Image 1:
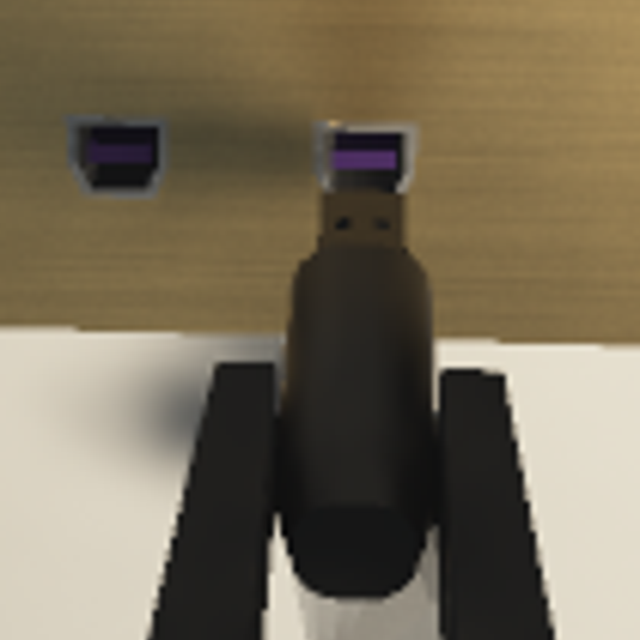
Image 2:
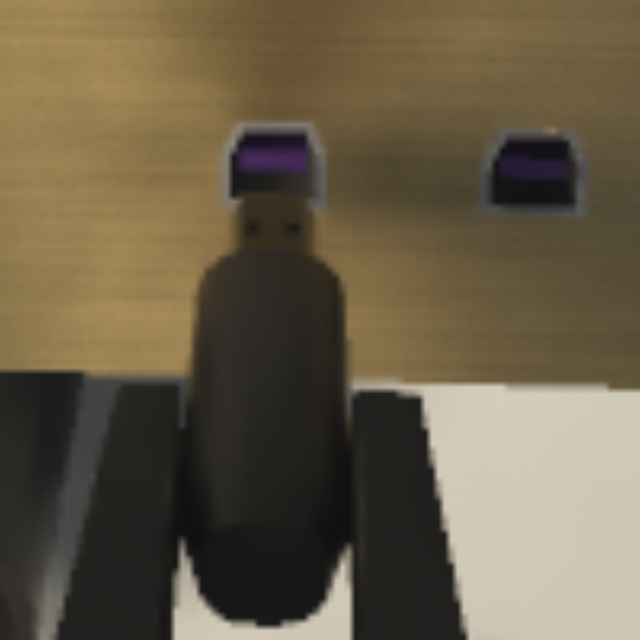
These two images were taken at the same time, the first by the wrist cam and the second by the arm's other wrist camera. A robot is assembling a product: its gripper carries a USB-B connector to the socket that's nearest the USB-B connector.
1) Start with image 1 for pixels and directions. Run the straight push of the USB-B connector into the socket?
Yes. It's lined up and straight, so slide it straight in.
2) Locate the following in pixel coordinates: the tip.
(362, 222)
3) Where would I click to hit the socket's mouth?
(364, 164)
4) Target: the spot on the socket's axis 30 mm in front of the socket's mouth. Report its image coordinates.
(360, 354)
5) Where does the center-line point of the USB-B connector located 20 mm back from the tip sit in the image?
(359, 357)
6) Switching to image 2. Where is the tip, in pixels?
(272, 226)
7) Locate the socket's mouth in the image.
(273, 165)
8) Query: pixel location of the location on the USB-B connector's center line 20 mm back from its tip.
(268, 368)
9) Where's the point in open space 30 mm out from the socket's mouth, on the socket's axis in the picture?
(268, 366)
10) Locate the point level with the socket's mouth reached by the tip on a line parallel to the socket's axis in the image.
(274, 165)
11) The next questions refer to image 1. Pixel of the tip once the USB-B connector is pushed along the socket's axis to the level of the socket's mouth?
(364, 164)
